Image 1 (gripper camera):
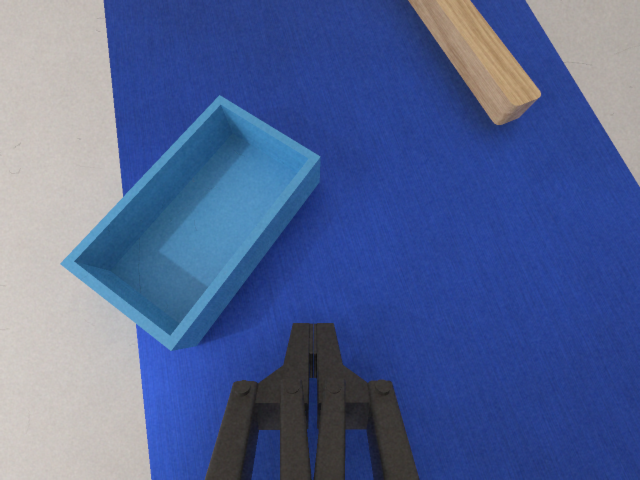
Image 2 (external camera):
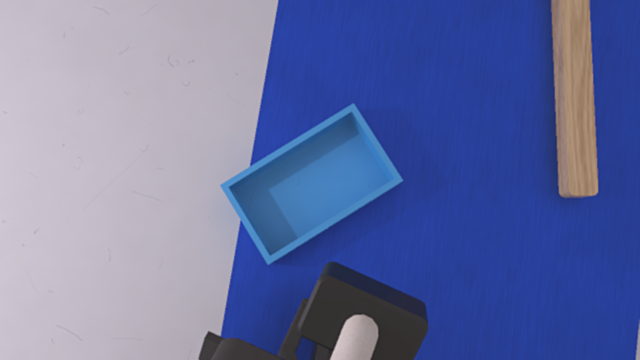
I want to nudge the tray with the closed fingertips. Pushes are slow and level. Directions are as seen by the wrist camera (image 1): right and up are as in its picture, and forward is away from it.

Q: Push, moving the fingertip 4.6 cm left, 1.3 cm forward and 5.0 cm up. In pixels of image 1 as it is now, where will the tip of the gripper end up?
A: [213, 217]

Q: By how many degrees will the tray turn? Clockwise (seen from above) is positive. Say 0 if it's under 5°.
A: 0

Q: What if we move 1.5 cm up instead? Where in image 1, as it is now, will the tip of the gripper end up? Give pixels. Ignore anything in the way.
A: [313, 300]

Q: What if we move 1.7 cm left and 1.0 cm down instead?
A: [271, 360]
